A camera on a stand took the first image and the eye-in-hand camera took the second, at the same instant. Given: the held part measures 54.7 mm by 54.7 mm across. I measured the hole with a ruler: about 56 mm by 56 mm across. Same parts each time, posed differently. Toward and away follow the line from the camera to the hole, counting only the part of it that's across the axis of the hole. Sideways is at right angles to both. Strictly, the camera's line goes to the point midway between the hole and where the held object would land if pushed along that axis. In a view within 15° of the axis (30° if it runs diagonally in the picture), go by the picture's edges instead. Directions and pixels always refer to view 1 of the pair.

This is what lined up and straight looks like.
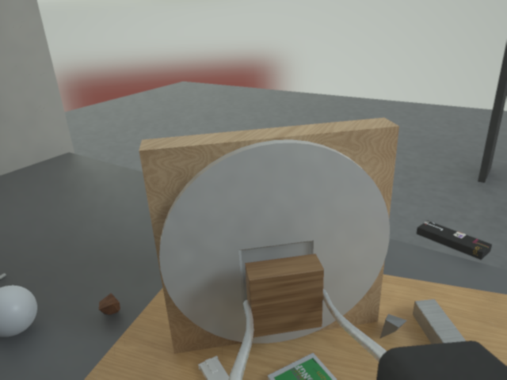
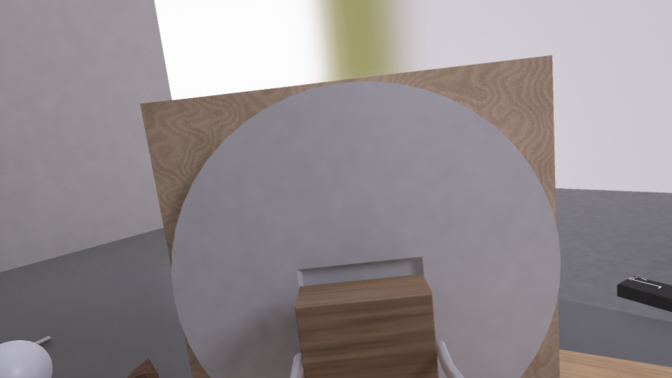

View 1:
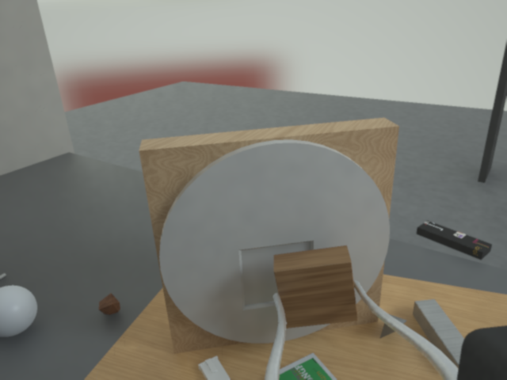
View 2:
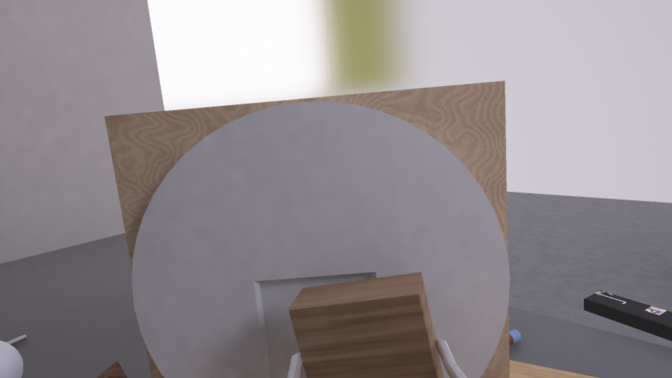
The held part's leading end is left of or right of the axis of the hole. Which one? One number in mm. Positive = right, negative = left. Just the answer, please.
27
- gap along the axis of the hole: 18 mm
